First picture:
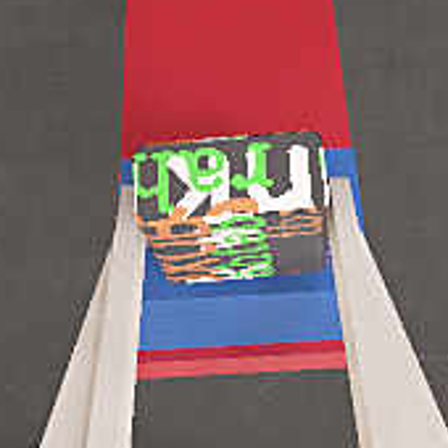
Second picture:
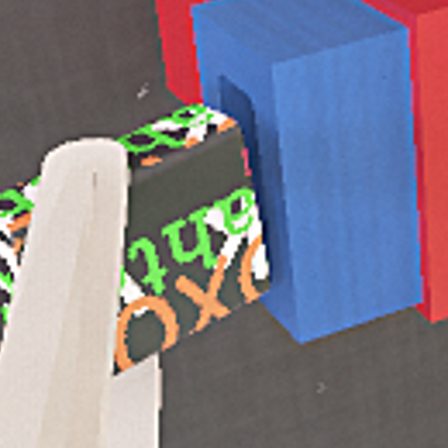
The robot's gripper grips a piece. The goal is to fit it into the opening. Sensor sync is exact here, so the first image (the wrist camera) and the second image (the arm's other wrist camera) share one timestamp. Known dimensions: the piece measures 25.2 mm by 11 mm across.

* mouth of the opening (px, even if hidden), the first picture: (241, 221)
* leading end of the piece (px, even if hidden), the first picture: (245, 242)
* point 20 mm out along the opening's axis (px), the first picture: (239, 155)
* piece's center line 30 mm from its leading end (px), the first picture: (231, 182)
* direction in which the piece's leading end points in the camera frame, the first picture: [0.05, 0.50, 0.87]
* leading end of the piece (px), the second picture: (233, 197)
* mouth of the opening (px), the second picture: (244, 173)
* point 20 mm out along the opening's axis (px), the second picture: (103, 215)
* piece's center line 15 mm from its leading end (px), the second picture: (137, 246)
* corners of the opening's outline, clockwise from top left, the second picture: (216, 70), (253, 99), (272, 275), (237, 239)
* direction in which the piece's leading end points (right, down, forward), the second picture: [0.80, -0.41, 0.43]
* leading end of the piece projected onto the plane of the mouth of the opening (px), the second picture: (263, 188)
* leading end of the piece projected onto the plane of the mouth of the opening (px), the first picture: (245, 255)
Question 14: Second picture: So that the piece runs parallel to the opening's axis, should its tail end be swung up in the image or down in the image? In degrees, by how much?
up, 9°
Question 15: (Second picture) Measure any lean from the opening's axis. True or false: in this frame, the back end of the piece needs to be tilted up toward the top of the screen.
True
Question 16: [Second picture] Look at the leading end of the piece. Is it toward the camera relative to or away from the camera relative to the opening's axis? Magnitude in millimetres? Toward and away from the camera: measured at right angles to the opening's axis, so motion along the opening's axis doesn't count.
toward, 5.6 mm
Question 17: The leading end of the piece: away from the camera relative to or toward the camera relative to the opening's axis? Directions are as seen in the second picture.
toward
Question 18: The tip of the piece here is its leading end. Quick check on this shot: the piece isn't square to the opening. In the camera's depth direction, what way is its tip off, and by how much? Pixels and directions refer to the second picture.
Away from the camera, 9°
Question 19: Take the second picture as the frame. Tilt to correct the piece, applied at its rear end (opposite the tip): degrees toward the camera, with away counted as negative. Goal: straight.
-9°
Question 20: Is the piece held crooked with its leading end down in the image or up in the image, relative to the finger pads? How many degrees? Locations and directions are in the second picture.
up, 3°
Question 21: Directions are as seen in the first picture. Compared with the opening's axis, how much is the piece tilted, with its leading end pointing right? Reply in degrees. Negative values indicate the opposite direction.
3
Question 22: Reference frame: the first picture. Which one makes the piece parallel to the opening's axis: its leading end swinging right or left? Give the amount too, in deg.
left, 3°
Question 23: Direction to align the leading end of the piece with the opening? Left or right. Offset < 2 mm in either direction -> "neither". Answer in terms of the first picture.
neither
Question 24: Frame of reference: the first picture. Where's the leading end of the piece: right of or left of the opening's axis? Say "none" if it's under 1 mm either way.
none
